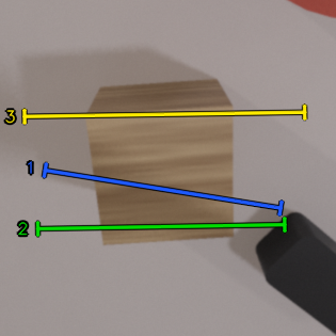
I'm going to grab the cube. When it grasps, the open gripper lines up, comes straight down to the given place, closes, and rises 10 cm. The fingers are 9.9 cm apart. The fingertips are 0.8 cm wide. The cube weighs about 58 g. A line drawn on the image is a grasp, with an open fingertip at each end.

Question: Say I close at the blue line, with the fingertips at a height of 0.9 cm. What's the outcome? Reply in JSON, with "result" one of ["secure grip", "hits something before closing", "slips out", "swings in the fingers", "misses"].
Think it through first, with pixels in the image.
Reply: Open fingertips: [45, 170] and [280, 208]
Way in: clear.
The fingers overlap it by 3.7 cm from their tips.
Width at the pads: 4.7 cm
Once gripped, the pads press on it about 5° from head-on.
Weight: about 58 g
Center of mass: [163, 157], 2.0 cm horizontally from the middle of where it's gripped
The pads can hold that.
Answer: {"result": "secure grip"}
